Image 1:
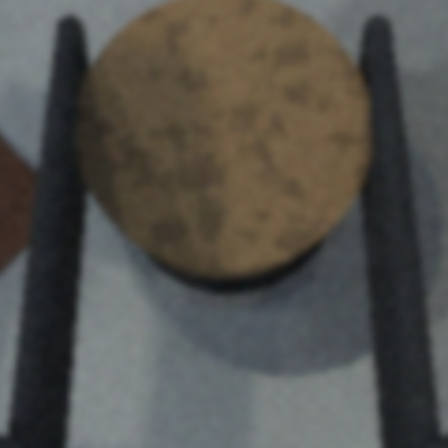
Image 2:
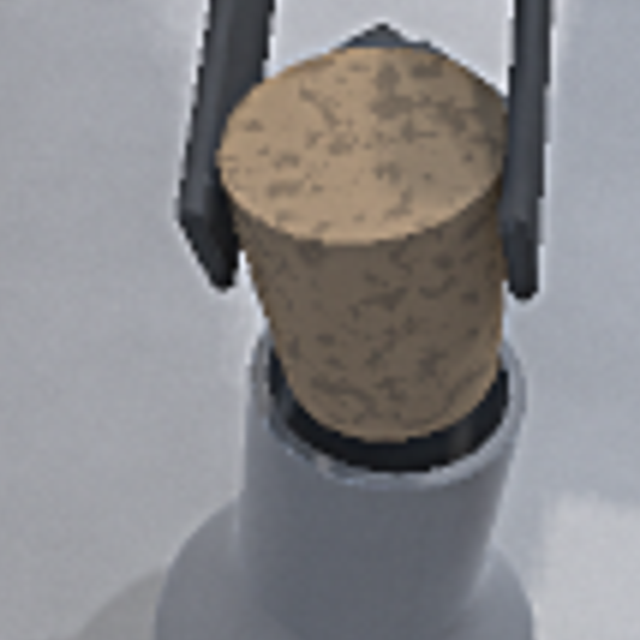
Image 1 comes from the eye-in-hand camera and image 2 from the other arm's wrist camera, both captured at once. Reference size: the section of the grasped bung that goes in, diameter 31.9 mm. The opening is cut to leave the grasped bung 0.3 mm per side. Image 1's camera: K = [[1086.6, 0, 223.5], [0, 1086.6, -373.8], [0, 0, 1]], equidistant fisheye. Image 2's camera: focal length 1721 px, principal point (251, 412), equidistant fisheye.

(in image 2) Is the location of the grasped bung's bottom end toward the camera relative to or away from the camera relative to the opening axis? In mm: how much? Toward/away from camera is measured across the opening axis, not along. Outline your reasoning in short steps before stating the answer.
Image 2: leading end at (392, 355), opening at (389, 377)
Image 1: leading end at (223, 184), opening at (229, 189)
Let g be the gap along the axis, d the offset away from image 2's camera, and s the offset to the right in image 2
s ≈ 0.0 mm
In image 2 it looks 2.8 mm out along the axis: 0.66 g + 0.75 d = 2.8
In image 1 it looks 1.2 mm out along the axis: 0.23 g - 0.59 d + 0.78 s = 1.2
Solving: g = 4.5 mm, d = -0.3 mm
Answer: 0.3 mm toward

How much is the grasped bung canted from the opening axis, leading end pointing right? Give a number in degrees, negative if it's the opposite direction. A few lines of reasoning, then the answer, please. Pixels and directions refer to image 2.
Leading end at (392, 355)
30 mm back along its center line: (370, 188)
If it were straight, that would be at (419, 186)
The difference has a component of 48.0 px left
At about 8.49 px/mm, that's 48.0 / 8.49 = 5.7 mm
Its rear end leans asin(5.7 / 30) = 11° that way, so its leading end points right
Answer: 11

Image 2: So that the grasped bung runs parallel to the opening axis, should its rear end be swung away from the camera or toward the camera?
Away

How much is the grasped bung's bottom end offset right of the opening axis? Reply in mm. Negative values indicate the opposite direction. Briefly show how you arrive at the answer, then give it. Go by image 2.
Leading end at (392, 355), opening at (389, 377)
Gap along the axis ≈ 4.6 mm
Pushed straight in, it lands at (388, 378)
Its miss has a component of 0.0 px left
Scale that way ≈ 7.54 px/mm
Offset = 0.0 / 7.54 = 0.0 mm
Answer: 0.0
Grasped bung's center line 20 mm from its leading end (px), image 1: (223, 157)
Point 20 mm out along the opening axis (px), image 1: (201, 170)
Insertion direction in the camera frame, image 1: [0.19, 0.60, 0.78]
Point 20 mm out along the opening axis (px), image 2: (406, 271)
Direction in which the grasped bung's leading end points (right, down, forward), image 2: [0.15, 0.63, 0.76]
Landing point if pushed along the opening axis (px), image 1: (229, 188)
